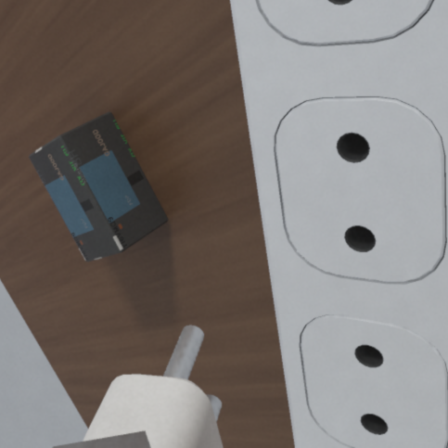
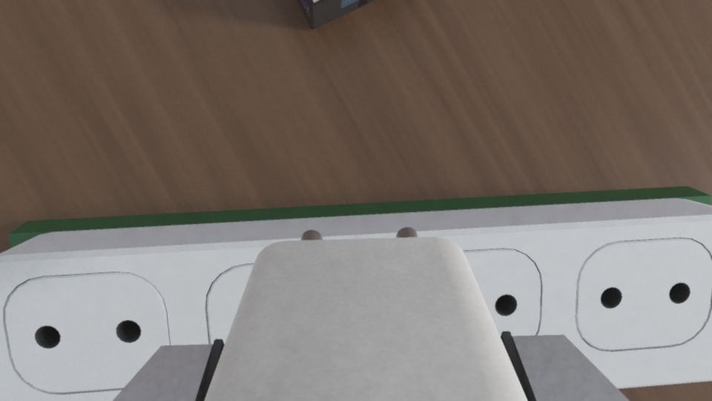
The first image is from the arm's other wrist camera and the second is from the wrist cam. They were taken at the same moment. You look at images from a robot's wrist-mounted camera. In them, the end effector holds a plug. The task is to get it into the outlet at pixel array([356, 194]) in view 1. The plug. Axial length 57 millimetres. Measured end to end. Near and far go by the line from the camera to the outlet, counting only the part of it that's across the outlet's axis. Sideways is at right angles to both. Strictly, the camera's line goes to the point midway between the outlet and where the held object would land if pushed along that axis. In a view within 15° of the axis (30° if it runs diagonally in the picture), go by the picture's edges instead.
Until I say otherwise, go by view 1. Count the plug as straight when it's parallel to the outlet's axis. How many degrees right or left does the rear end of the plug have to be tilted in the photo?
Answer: 12° left.

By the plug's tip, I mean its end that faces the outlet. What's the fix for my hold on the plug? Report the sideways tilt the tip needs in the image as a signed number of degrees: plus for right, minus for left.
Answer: 12°

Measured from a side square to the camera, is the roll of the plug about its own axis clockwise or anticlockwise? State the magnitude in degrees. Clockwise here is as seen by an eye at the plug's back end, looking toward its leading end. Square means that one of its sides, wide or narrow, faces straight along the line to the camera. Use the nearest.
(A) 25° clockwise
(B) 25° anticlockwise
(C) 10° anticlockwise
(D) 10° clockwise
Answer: B

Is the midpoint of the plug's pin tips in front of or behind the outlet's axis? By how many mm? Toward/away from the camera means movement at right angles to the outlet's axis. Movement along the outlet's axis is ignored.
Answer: Behind, 39.4 mm

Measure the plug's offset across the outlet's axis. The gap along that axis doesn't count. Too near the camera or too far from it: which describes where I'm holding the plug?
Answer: Too far from it.

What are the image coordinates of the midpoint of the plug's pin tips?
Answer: (203, 367)

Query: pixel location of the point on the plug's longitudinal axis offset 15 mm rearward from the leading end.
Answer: (182, 426)

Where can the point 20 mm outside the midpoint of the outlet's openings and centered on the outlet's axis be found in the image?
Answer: (321, 248)

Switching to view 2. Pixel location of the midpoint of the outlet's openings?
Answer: (470, 307)

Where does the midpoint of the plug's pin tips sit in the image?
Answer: (359, 237)

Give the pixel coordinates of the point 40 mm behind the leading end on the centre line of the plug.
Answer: (363, 374)

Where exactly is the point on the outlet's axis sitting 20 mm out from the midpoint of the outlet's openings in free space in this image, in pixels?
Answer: (497, 342)

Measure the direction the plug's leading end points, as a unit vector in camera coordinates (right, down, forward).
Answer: [-0.01, -0.37, 0.93]

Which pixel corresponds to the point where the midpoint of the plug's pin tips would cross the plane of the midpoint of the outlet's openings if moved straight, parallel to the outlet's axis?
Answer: (350, 213)

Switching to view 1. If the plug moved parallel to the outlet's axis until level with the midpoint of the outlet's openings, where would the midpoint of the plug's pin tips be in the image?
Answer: (248, 304)

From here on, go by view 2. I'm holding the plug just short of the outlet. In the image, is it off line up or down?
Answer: up

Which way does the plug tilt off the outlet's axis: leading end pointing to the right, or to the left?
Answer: Right

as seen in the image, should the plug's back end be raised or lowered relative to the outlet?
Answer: it should be raised.

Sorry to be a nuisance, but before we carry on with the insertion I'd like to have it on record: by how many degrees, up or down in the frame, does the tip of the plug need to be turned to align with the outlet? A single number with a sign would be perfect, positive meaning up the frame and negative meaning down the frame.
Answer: -12°

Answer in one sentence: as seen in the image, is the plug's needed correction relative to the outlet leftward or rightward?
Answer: Its needed correction is rightward.
